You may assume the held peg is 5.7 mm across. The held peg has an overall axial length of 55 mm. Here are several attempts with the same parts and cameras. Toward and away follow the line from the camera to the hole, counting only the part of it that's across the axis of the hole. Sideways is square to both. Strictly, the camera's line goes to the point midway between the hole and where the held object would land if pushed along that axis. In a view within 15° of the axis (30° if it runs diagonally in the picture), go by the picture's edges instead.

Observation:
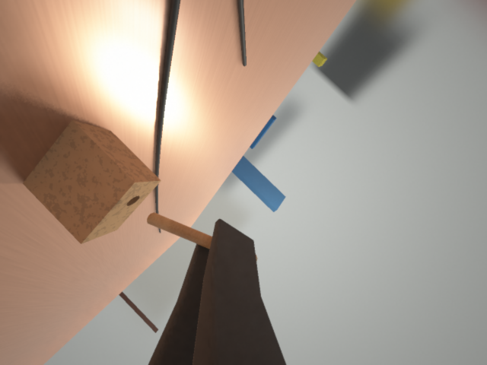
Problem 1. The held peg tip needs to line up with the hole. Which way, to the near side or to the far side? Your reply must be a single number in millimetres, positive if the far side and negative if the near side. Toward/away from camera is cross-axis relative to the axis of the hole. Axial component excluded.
-1
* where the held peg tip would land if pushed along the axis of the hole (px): [134, 201]

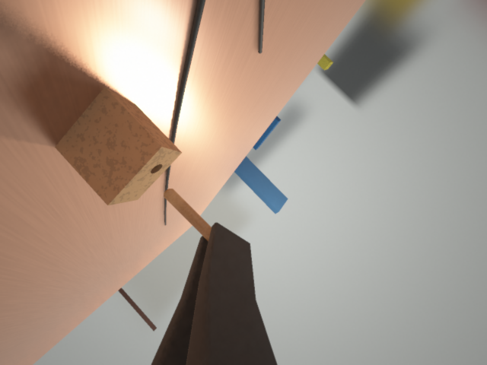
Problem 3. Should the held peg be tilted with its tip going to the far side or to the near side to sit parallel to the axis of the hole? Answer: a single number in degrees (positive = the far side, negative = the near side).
0
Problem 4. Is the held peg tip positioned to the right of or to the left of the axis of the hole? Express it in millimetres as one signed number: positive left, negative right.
4
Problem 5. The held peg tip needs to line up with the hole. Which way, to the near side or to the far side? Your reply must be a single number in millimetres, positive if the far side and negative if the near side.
-2
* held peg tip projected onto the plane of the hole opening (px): [151, 174]

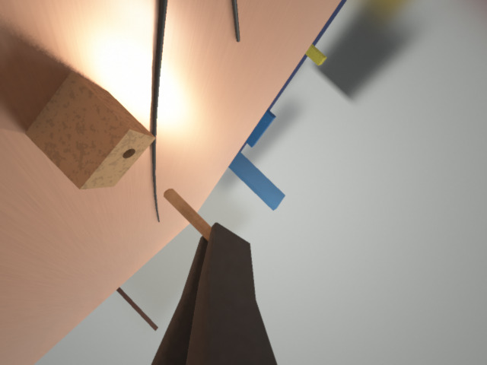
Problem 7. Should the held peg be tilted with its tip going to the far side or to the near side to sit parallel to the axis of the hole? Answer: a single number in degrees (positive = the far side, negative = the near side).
0
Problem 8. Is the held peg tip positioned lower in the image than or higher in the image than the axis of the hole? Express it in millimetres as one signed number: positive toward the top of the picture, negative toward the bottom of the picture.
0
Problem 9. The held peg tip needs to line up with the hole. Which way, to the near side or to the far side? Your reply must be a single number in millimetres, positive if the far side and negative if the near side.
0
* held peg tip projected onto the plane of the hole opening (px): [129, 153]

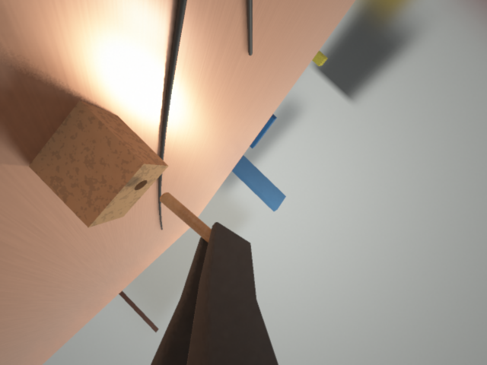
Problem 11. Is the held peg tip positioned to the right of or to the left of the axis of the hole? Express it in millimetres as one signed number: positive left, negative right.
-4
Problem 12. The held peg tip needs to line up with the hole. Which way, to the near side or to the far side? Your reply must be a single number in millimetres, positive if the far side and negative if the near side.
-4
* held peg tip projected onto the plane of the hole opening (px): [150, 182]

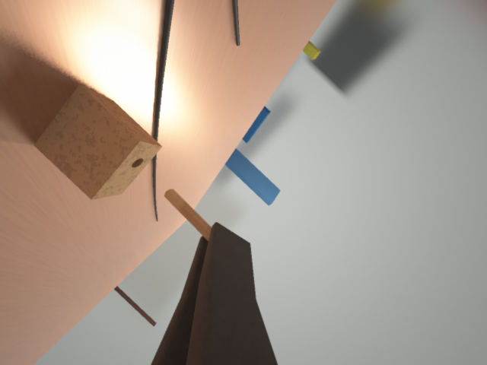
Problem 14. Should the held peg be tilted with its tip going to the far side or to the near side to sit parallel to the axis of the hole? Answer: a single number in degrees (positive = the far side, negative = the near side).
-5
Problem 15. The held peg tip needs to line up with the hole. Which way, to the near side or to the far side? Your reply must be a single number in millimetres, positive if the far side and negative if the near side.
1
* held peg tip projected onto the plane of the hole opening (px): [136, 162]

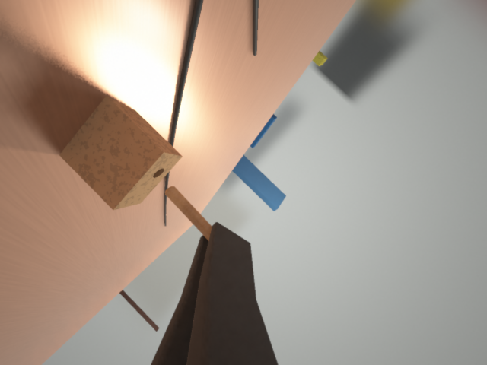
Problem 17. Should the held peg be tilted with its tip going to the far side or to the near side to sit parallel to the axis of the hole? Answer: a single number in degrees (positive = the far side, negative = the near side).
2
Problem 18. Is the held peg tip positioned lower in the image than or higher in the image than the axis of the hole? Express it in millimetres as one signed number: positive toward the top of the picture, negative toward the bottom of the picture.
-2
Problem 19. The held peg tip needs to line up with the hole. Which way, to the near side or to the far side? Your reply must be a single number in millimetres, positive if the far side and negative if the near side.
3
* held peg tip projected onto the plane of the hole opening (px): [153, 174]
